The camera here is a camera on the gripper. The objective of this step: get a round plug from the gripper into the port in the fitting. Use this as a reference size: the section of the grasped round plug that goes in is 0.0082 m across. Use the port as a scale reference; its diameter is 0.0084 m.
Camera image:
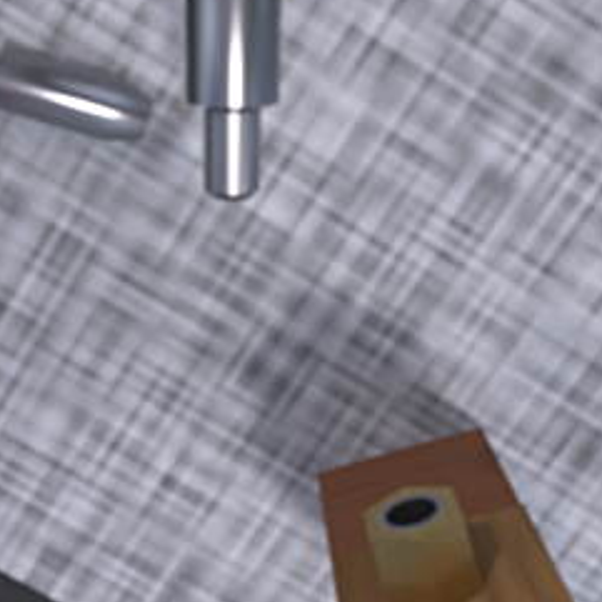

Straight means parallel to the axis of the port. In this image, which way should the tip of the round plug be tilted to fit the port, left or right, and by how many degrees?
Right, 18 degrees
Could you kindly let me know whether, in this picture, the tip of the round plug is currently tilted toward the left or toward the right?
The tip is tilted toward the left.
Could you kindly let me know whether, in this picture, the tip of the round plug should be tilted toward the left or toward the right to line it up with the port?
The tip should be tilted toward the right.
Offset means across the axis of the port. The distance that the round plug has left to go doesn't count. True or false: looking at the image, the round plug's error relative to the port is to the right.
False
